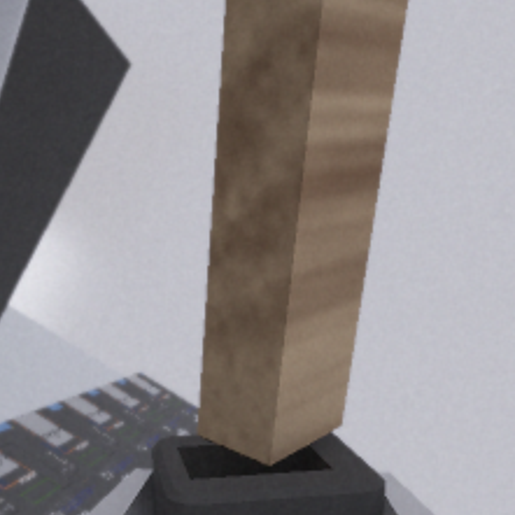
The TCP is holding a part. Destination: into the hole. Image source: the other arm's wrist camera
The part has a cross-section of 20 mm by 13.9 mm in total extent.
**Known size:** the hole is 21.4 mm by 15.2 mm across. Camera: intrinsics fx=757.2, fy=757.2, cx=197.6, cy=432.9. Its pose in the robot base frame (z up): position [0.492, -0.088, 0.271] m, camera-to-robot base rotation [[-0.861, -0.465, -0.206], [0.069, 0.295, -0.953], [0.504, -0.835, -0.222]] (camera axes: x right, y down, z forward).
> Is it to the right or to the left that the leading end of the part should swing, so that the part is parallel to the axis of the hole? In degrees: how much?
5 degrees right
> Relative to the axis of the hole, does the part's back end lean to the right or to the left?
Right
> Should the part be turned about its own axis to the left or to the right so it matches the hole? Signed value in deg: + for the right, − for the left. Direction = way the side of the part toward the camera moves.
-41
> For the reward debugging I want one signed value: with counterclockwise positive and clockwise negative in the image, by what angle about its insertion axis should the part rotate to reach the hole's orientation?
-41°
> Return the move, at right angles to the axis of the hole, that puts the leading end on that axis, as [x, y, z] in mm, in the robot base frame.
[3.0, 3.2, -1.9]
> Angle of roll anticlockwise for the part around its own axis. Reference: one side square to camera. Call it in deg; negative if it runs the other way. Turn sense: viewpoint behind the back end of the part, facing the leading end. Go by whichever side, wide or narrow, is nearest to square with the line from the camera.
-33
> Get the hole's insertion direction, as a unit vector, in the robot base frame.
[-0.52, 0.00, -0.85]
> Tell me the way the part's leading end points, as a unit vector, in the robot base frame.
[-0.46, -0.15, -0.88]
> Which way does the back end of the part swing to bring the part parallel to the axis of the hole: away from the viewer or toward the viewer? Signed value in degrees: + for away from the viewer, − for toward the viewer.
8
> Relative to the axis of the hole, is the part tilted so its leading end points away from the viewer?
Yes
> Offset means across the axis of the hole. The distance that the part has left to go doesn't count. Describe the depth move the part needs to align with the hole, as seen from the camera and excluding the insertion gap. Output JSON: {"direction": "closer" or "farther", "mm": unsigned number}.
{"direction": "closer", "mm": 3.7}
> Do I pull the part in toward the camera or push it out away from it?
Pull it in toward the camera, 3.7 mm.
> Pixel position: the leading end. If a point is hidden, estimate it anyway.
(270, 435)
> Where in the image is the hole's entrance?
(251, 457)
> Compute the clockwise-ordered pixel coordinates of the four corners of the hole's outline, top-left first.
(176, 447), (303, 438), (333, 469), (190, 479)
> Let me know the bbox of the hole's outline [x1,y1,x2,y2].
[176, 438, 333, 479]
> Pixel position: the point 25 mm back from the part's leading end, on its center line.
(288, 279)
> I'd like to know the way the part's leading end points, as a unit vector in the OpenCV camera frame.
[-0.06, 0.90, 0.43]
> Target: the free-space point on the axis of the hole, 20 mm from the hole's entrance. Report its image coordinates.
(251, 329)
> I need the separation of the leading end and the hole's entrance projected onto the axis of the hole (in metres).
0.0025
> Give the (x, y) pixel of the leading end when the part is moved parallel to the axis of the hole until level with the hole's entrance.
(270, 450)
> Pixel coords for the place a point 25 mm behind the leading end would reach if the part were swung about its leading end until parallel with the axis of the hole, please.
(272, 274)
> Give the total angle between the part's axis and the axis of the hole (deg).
10
